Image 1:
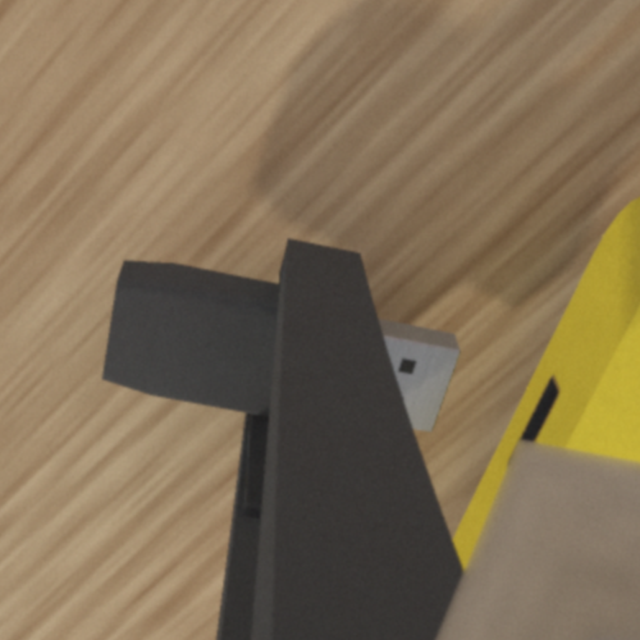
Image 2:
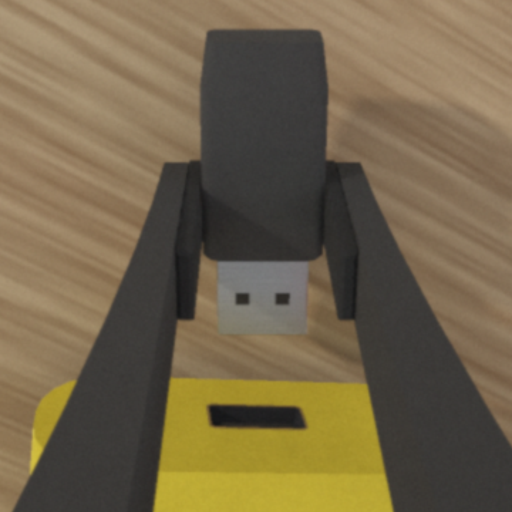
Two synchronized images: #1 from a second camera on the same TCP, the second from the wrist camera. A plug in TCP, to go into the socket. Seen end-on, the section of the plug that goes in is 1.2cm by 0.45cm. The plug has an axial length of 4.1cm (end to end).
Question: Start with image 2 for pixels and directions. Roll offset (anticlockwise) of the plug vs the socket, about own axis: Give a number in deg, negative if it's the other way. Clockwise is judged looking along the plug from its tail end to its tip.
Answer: -7
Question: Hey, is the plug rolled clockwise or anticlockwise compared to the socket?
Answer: Clockwise
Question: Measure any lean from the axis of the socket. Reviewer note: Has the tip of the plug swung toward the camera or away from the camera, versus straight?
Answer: The tip has swung 9° away from the camera.
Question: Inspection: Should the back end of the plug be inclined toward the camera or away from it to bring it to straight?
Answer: The back end should be inclined 9° away from the camera.
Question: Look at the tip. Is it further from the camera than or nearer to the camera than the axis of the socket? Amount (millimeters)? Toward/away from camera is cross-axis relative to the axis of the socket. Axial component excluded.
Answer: 4 mm further
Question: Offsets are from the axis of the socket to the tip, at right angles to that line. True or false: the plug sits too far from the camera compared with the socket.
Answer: True
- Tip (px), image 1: [444, 383]
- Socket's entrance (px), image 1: [532, 429]
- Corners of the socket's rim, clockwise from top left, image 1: [552, 375], [559, 392], [513, 484], [507, 463]
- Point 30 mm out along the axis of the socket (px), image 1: [296, 342]
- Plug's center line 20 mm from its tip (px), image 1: [285, 353]
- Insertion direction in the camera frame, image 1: [0.94, 0.35, 0.03]
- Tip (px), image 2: [261, 326]
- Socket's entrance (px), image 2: [256, 416]
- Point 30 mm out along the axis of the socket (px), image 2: [283, 203]
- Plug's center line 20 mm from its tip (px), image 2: [262, 193]
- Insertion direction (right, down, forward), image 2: [-0.11, 0.98, 0.19]
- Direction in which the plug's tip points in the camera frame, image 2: [0.00, 0.94, 0.33]
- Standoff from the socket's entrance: 11 mm
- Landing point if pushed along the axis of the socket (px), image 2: [252, 399]
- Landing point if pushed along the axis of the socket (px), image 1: [527, 414]
